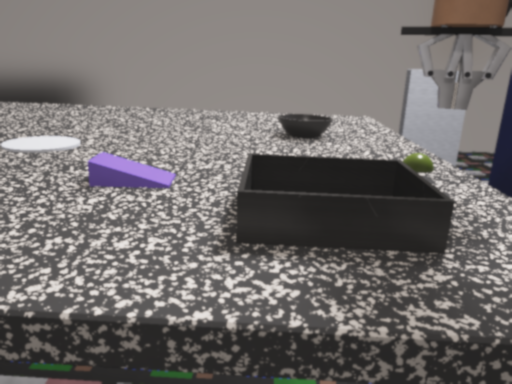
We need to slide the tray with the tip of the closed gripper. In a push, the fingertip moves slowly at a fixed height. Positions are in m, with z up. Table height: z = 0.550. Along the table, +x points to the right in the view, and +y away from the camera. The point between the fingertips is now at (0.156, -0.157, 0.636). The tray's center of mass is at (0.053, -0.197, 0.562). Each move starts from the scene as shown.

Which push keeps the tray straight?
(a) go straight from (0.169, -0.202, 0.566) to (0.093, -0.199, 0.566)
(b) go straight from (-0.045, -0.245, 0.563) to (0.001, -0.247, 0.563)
(a)

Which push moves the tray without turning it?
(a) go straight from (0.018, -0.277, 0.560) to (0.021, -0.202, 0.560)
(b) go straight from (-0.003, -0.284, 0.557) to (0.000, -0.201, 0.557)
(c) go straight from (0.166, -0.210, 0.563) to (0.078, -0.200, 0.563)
(c)
